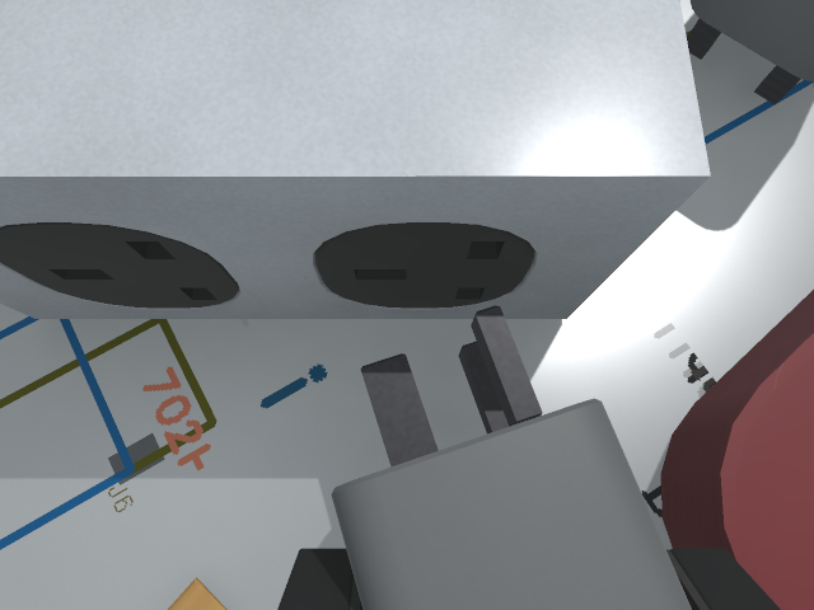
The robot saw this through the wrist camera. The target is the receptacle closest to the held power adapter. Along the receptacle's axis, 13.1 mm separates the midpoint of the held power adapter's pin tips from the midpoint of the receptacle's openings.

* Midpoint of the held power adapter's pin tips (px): (424, 348)
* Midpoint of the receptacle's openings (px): (423, 274)
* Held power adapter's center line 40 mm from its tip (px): (508, 589)
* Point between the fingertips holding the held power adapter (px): (510, 590)
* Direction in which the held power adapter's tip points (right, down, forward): [-0.31, -0.91, 0.29]
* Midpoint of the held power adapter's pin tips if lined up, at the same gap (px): (423, 346)
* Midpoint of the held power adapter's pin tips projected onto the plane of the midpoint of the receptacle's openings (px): (423, 276)
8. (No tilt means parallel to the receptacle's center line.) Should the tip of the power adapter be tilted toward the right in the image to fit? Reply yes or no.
yes
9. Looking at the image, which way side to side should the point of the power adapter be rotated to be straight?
Right
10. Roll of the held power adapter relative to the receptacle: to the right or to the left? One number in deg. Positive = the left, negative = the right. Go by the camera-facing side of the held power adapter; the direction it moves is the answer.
0
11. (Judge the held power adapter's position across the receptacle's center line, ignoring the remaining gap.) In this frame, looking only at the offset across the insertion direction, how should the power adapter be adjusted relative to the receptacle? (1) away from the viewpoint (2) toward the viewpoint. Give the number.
2
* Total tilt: 18°
